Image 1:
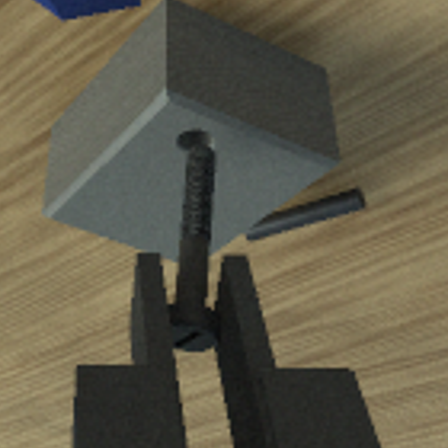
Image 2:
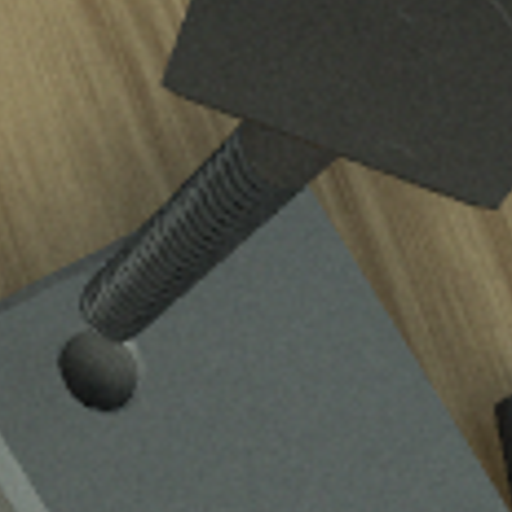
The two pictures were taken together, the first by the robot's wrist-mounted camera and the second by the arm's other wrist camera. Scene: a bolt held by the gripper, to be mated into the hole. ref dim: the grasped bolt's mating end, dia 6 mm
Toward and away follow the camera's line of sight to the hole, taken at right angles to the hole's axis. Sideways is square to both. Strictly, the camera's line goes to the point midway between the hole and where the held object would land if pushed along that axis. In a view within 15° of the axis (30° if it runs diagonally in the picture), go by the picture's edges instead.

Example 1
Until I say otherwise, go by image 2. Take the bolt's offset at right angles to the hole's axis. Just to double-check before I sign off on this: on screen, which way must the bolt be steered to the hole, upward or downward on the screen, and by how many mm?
Downward, 2.9 mm
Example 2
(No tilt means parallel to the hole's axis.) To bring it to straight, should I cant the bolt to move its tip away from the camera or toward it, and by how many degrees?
Tip toward the camera, 5°
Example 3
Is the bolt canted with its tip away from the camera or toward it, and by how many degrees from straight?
Tip away from the camera, 5°
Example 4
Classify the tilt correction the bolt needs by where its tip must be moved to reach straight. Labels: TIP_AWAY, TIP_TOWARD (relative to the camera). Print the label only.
TIP_TOWARD
